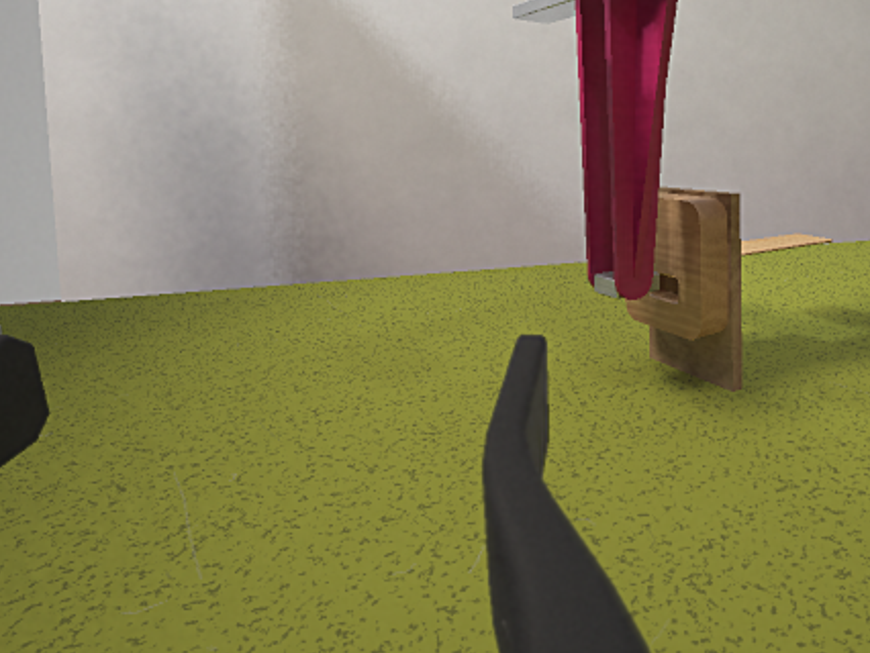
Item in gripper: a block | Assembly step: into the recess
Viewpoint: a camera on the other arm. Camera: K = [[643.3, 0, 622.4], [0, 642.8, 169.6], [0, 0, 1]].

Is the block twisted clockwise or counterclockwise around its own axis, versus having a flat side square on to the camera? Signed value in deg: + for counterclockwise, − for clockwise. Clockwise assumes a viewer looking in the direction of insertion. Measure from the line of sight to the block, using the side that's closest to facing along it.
-16.7
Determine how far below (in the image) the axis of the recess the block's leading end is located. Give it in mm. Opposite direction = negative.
-4.4
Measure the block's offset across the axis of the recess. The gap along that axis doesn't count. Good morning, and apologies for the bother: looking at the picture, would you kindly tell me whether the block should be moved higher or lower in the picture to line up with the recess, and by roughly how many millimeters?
Lower, by 4.4 mm
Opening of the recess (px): [662, 286]
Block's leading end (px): [648, 278]
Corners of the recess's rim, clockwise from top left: [648, 271], [677, 278], [677, 302], [649, 294]
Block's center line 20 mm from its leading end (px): [605, 286]
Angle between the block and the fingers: 92.6 degrees
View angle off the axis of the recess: 50.7 degrees
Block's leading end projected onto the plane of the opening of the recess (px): [663, 274]
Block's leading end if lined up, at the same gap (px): [647, 290]
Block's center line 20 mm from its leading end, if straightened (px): [605, 286]
